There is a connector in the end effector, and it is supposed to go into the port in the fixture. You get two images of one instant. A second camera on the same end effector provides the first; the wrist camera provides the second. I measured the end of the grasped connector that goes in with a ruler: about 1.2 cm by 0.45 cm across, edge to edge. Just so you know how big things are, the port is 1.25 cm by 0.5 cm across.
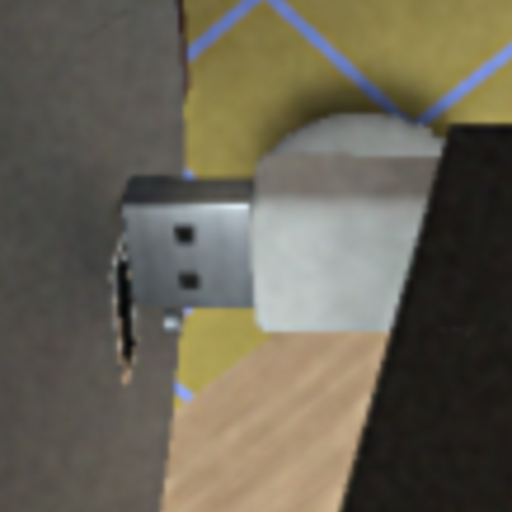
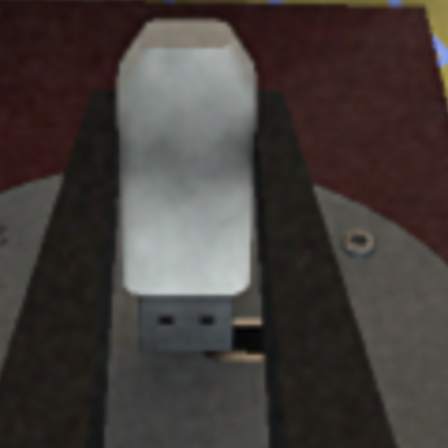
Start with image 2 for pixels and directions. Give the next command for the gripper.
Roll the connector 2° clockwise, as seen from its tail end. Shift the connector 9 mm to the right and 2 mm away from the viewer. Then push it straight in.
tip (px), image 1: [130, 241]
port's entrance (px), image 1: [124, 310]
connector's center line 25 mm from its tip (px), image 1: [396, 244]
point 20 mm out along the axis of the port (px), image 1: [329, 311]
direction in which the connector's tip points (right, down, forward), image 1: [-1.00, -0.01, -0.01]
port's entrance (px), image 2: [257, 339]
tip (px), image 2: [186, 339]
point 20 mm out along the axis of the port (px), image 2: [261, 223]
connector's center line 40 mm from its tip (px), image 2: [186, 89]
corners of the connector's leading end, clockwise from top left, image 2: [140, 326], [231, 326], [232, 352], [139, 352]
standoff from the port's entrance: 2 mm
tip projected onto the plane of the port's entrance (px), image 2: [186, 349]
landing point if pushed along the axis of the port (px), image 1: [111, 241]
